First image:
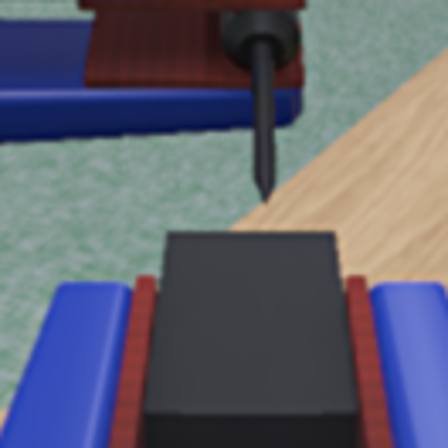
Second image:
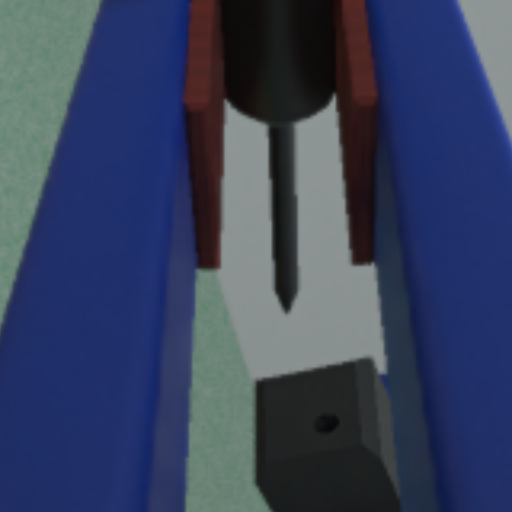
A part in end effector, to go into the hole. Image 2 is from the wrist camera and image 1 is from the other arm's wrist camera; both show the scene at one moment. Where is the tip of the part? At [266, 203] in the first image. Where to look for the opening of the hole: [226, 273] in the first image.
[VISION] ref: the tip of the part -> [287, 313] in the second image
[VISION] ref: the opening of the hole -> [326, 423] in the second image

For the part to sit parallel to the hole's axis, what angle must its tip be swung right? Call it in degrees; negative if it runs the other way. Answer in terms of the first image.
-1
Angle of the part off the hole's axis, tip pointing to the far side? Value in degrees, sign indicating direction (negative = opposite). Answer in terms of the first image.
15
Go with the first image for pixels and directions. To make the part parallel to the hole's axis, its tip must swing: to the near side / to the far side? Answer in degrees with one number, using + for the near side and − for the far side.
15
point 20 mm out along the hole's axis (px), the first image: [229, 177]
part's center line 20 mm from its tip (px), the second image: [282, 160]
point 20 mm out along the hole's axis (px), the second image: [267, 299]
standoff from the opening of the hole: 14 mm
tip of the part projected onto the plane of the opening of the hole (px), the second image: [325, 397]
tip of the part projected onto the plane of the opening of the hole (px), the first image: [267, 272]
